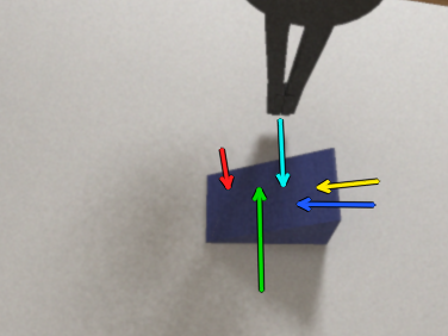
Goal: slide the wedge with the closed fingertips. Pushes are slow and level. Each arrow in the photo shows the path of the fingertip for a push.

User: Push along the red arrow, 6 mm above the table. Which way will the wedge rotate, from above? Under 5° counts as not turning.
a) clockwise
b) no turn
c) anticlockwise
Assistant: c

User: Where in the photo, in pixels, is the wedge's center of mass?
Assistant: (285, 201)

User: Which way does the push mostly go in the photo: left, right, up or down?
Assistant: down

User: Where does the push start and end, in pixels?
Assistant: From (221, 149) to (228, 187)
